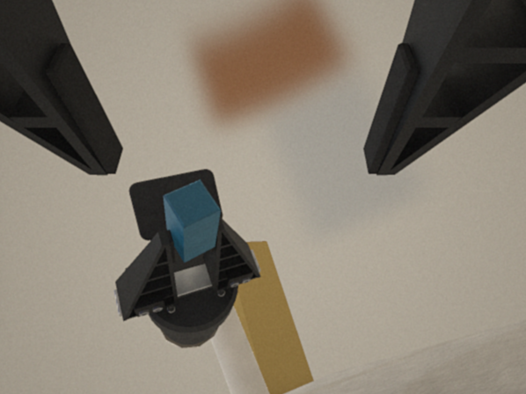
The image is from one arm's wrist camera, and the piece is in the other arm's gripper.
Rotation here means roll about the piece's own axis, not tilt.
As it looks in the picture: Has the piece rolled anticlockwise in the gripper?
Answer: Yes
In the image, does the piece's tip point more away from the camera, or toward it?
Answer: Toward
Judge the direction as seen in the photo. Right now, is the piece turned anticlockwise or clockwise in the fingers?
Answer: Anticlockwise
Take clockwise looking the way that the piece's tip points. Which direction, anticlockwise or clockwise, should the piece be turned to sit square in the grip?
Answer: Anticlockwise
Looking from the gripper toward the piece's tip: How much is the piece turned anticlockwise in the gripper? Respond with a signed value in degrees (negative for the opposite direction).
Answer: -13
